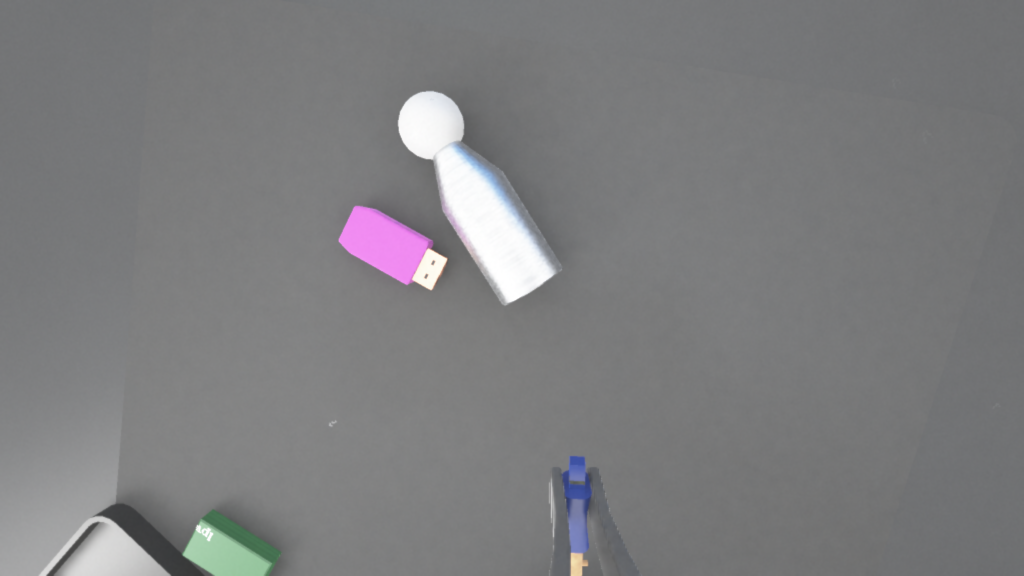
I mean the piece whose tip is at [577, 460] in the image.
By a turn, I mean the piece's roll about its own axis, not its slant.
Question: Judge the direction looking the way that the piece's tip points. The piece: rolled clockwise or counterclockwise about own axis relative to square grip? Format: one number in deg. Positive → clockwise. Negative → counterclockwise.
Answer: -4.2
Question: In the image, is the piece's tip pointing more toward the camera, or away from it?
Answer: Toward
